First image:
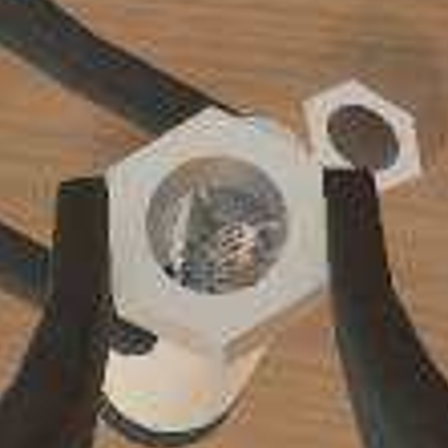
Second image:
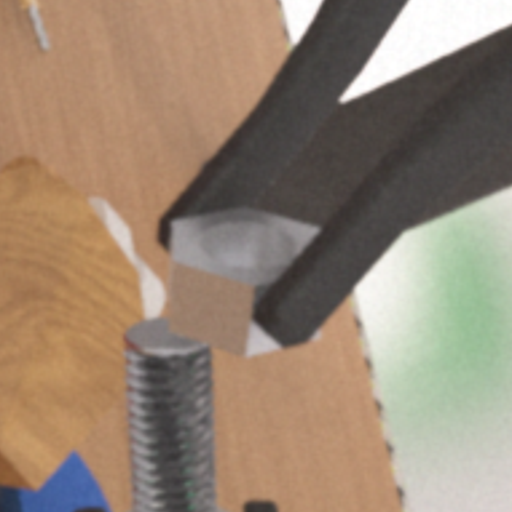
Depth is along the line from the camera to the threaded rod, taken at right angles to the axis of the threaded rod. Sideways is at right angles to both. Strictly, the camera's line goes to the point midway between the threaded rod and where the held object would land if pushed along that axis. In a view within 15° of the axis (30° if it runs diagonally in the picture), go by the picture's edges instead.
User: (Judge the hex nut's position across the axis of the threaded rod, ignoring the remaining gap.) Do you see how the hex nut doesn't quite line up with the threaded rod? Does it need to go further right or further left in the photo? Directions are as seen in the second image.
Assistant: It needs to go further left.

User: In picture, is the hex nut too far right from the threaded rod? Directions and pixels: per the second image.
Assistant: Yes

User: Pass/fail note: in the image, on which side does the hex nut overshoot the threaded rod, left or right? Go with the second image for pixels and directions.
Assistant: Right

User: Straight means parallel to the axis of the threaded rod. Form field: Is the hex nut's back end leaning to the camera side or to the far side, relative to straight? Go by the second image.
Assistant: The back end leans 6.1° to the camera side.

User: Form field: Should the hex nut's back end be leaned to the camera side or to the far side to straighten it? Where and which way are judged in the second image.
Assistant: The back end should be leaned 6.1° to the far side.

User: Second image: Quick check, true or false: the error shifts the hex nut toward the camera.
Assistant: False

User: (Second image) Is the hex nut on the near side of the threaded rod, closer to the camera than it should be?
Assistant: No

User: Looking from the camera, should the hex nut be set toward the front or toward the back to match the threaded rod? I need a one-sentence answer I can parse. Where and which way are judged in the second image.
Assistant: It should be set toward the front.

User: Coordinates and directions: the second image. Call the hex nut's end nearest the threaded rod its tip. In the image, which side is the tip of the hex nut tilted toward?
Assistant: Left

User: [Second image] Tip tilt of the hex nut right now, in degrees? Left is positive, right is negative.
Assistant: +5.7°

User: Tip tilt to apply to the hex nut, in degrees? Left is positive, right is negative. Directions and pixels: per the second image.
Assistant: -5.7°
